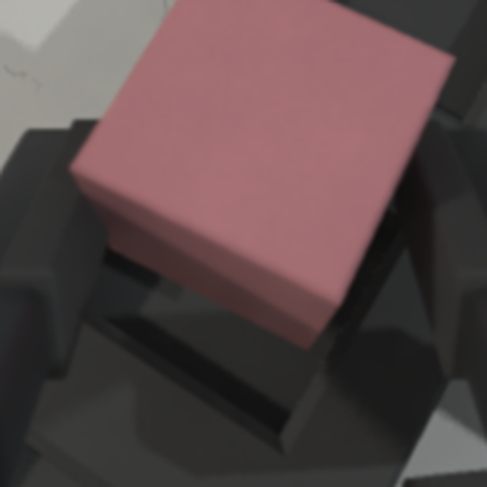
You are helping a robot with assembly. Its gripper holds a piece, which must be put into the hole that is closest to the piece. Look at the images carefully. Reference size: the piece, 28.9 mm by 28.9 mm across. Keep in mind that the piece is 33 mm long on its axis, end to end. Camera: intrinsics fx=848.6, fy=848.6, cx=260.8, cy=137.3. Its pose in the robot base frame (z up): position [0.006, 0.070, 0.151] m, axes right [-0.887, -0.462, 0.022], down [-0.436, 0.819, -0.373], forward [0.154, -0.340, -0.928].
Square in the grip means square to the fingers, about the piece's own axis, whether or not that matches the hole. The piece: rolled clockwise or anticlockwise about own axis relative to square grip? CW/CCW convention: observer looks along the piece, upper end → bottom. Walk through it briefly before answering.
Across its bottom, its midline runs from (168, 160) to (350, 251)
Square in the fingers, that would run from (155, 204) to (359, 206)
So it's rolled about 27° clockwise
=> clockwise

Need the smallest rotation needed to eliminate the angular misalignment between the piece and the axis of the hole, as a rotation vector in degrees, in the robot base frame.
[0, 1, 0]

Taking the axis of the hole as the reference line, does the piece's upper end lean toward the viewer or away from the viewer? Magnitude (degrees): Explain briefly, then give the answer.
Bottom at (257, 205)
30 mm back along its center line: (268, 122)
If it were straight, that would be at (263, 119)
The difference has a component of 2.6 px toward the viewer
At about 8.85 px/mm, that's 2.6 / 8.85 = 0.3 mm
Its upper end leans asin(0.3 / 30) = 1° that way, so its bottom points away from the viewer
=> toward, 1 degree

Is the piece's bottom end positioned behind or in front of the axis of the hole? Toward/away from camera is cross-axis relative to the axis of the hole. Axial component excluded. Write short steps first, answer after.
Bottom at (257, 205), hole at (239, 253)
Gap along the axis ≈ 9.4 mm
Pushed straight in, it lands at (256, 224)
Its miss has a component of 29.0 px away from the viewer
Scale that way ≈ 6.65 px/mm
Offset = 29.0 / 6.65 = 4.4 mm
=> behind

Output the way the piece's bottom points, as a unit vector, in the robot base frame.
[0.02, 0.00, -1.00]

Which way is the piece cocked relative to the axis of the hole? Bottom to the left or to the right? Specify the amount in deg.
left, 1 degree

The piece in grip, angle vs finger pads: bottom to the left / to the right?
left

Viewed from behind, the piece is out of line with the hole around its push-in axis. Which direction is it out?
Counterclockwise
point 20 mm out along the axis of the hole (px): (239, 213)
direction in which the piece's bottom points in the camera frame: [-0.04, 0.36, 0.93]
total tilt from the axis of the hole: 1 degree
